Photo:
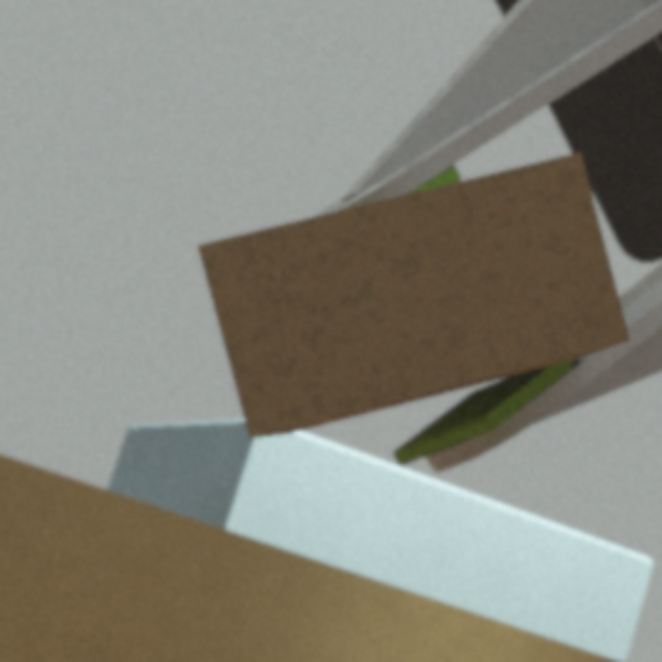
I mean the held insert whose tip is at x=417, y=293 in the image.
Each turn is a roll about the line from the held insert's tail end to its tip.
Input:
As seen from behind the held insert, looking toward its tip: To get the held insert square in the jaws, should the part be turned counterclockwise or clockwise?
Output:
clockwise
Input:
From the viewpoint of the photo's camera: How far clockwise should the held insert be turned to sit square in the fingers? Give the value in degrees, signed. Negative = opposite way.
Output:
-16.0
